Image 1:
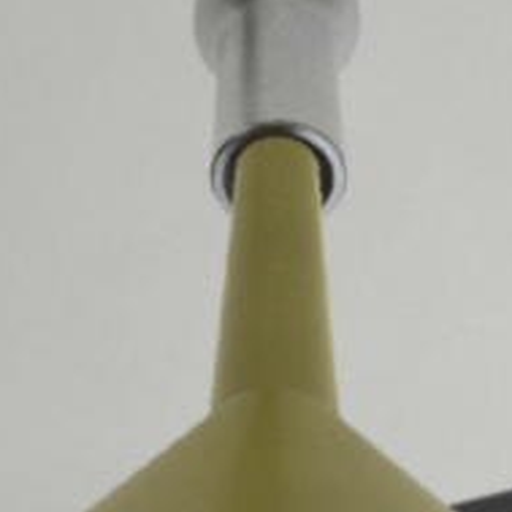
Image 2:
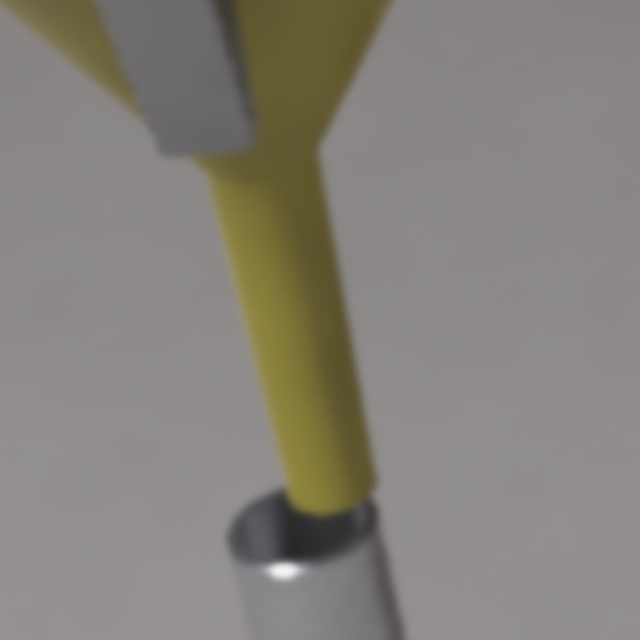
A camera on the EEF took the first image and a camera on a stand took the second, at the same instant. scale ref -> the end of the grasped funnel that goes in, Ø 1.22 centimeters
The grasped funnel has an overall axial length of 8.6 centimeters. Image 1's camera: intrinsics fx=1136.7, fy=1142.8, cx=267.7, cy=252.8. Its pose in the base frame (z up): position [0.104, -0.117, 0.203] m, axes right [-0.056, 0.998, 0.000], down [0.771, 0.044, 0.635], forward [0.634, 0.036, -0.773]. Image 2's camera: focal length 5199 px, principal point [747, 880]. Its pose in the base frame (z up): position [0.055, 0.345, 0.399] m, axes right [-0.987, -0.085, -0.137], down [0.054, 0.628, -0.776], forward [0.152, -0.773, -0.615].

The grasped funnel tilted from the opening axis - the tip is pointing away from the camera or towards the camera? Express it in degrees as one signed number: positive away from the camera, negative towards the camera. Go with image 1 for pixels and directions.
0
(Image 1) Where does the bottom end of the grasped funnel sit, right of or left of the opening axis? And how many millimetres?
0 mm
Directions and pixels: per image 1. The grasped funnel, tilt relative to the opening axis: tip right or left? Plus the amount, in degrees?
right, 1°
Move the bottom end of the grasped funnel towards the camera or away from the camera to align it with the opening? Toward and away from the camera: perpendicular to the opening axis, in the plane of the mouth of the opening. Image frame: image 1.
away
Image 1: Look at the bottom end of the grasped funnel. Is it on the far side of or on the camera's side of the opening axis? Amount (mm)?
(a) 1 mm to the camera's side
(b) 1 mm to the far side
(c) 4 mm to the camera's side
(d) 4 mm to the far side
c
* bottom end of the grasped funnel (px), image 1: [277, 171]
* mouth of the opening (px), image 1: [278, 180]
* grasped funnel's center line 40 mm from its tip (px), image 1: [274, 423]
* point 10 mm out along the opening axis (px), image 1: [279, 230]
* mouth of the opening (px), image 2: [301, 524]
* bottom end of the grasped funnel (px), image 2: [333, 487]
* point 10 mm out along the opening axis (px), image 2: [284, 447]
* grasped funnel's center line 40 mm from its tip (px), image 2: [263, 166]
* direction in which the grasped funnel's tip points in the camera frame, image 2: [0.13, 0.78, 0.61]
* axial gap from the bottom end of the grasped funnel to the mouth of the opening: 4 mm
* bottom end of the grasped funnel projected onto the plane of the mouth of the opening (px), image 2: [340, 519]
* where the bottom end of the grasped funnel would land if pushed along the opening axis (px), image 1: [277, 151]
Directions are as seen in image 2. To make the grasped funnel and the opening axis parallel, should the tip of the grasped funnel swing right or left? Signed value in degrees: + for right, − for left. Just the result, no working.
0
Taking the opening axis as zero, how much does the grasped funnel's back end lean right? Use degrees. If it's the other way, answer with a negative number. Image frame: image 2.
0
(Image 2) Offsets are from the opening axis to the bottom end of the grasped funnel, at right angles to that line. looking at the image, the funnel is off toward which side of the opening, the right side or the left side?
the right side
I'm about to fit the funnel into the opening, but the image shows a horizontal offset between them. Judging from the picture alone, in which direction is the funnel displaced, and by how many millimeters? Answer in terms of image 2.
Right, 4 mm.
